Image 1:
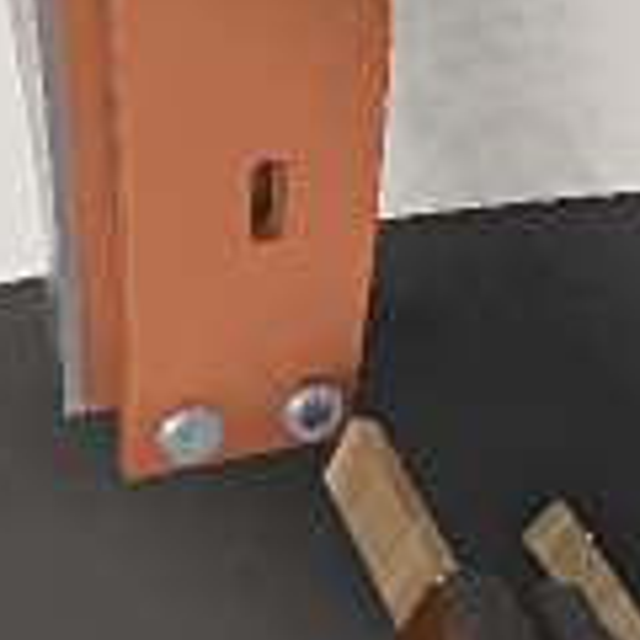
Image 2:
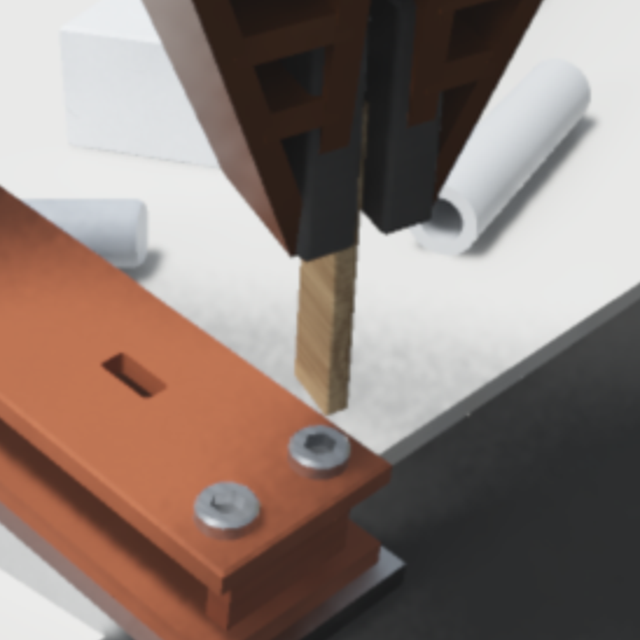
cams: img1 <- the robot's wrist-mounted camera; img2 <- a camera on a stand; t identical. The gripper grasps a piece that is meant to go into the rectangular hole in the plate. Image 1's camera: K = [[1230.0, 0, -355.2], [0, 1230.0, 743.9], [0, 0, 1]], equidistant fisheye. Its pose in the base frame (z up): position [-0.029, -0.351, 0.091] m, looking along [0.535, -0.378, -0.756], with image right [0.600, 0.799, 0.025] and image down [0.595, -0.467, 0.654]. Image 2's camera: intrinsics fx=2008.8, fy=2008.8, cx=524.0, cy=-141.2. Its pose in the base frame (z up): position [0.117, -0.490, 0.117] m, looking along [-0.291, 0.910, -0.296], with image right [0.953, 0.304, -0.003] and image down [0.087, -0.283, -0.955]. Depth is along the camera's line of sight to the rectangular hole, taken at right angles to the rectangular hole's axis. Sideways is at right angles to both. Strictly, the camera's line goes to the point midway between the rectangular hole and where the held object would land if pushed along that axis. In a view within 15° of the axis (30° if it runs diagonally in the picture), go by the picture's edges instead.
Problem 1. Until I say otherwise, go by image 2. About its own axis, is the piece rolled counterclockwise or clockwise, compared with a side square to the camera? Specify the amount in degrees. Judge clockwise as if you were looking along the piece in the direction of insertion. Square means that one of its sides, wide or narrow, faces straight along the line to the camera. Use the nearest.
31° counterclockwise
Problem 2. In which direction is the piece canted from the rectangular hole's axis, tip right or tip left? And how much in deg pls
3° right
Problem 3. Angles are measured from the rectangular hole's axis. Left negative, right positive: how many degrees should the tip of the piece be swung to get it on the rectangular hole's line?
-3°
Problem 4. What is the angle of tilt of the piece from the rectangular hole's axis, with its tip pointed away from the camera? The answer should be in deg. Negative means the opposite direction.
4
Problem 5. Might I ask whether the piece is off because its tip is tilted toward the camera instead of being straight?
No
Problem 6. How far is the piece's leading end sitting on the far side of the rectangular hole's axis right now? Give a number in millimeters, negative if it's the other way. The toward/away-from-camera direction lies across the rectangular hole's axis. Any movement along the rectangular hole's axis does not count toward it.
-10.5
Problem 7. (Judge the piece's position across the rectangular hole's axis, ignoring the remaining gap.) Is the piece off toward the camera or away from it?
toward
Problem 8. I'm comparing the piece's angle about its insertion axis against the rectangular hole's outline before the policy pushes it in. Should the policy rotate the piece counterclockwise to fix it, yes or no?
Yes.
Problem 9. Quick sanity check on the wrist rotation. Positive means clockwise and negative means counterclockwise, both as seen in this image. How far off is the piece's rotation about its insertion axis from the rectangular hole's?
16°
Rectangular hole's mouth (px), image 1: (268, 202)
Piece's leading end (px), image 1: (349, 450)
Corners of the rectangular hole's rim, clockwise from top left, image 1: (252, 163), (288, 158), (284, 239), (249, 244)
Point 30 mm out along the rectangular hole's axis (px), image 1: (465, 427)
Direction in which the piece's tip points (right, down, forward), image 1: [0.01, -0.80, 0.60]
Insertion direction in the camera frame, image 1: [-0.07, -0.78, 0.63]
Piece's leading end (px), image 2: (320, 390)
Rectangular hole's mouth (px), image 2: (134, 375)
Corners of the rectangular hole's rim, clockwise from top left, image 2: (98, 364), (122, 351), (170, 386), (145, 400)
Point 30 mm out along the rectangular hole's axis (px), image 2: (152, 137)
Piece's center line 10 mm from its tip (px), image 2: (325, 315)
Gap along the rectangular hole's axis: 8.2 mm
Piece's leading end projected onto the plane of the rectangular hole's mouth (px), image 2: (313, 453)
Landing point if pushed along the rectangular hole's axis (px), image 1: (309, 395)
